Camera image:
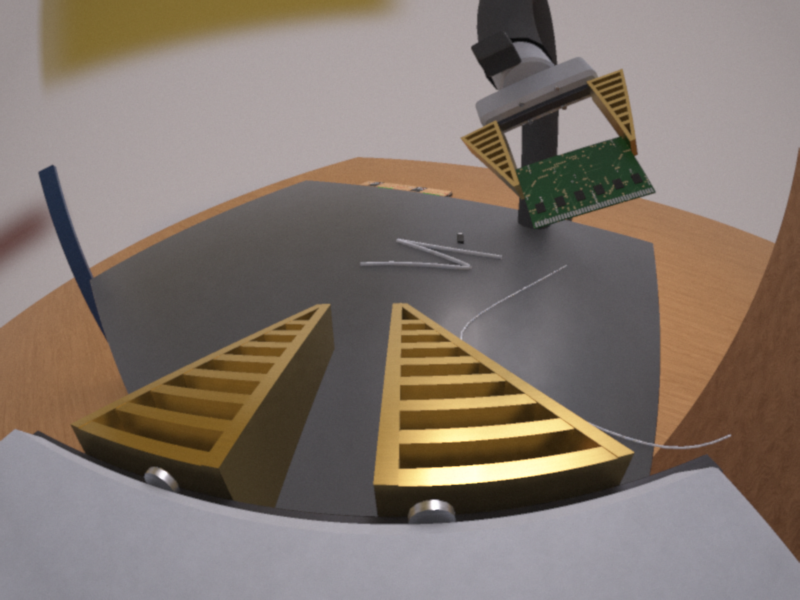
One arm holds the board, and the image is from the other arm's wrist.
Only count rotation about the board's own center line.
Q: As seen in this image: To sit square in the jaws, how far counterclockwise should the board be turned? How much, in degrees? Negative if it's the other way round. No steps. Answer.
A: 5.6

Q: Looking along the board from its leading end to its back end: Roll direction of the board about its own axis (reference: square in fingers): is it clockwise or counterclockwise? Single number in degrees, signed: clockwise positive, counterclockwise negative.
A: 5.6

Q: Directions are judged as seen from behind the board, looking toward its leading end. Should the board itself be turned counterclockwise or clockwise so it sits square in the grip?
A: clockwise
